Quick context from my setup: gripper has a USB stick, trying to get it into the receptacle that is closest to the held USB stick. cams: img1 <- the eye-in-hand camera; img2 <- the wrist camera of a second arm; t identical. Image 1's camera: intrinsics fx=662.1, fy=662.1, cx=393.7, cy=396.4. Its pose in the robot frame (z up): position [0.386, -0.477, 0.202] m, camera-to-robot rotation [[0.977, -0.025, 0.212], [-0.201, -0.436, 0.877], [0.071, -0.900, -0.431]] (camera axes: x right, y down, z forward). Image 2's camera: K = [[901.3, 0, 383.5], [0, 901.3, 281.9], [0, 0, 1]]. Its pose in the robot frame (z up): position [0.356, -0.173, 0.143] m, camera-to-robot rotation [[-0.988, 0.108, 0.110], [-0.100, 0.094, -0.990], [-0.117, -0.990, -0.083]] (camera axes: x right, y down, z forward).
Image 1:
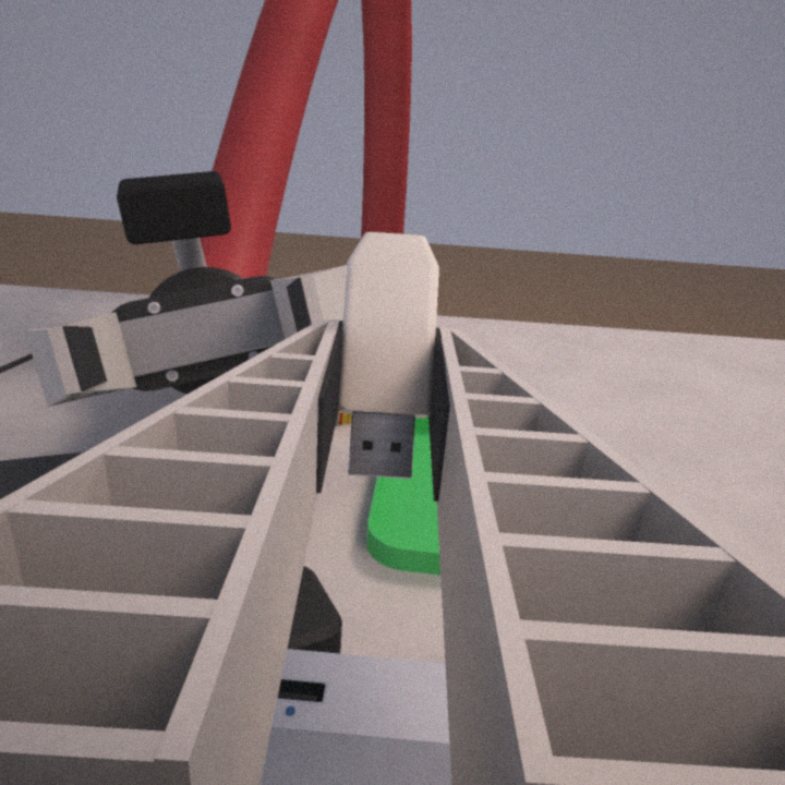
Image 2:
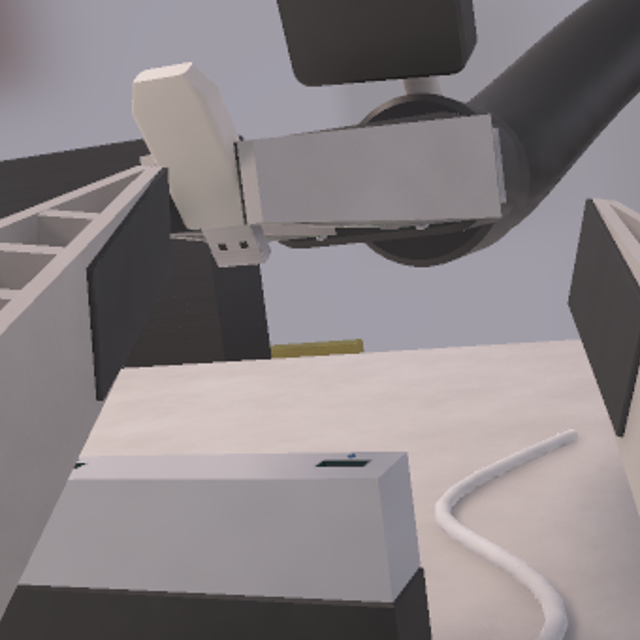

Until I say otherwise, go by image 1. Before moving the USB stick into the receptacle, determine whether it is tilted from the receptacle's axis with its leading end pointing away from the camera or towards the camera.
Towards
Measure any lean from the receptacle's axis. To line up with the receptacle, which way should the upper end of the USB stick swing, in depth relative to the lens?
Toward the lens
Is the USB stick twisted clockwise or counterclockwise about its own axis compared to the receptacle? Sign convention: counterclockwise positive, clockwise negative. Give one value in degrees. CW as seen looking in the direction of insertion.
1.8
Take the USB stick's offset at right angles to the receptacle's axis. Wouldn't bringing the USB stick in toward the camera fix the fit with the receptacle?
Yes
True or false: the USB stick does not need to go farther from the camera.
True
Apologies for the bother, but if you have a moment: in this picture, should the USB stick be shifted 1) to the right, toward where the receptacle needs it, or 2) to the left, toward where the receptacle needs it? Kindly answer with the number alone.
2
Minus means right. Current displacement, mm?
-15.1 mm
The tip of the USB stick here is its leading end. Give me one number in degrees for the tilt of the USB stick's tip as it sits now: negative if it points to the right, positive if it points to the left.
+1.7°
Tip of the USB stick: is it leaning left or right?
Left.
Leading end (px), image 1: (379, 476)
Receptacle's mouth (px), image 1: (295, 690)
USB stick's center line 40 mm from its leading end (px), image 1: (392, 272)
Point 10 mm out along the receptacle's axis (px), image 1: (295, 655)
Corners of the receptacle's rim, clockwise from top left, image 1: (268, 678), (325, 683), (322, 702), (263, 697)
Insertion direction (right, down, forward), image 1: [-0.07, 0.90, 0.43]
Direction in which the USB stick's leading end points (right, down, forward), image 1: [-0.06, 0.99, -0.12]
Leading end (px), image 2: (245, 260)
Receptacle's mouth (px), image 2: (343, 463)
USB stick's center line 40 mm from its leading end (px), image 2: (176, 103)
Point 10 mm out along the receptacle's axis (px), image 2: (337, 421)
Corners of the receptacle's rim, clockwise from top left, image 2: (314, 467), (323, 460), (371, 460), (363, 466)
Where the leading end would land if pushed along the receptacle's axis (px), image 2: (273, 474)
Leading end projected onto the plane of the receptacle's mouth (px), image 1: (366, 668)
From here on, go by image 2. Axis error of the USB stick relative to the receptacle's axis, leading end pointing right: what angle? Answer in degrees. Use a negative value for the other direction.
12.8
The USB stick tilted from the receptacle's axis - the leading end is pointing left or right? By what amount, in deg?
Right, 12.8°
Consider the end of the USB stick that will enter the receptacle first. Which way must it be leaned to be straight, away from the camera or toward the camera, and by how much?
Toward the camera, 30.0°
